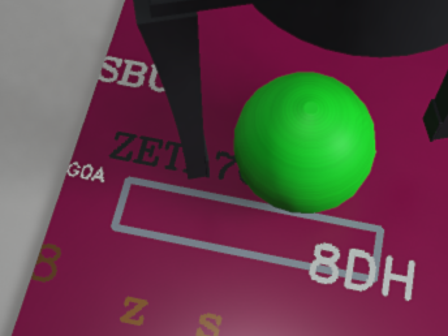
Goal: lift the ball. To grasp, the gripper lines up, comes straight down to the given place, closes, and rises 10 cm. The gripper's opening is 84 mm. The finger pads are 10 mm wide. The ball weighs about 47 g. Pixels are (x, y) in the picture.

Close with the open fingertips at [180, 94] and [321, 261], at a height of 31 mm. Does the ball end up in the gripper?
No
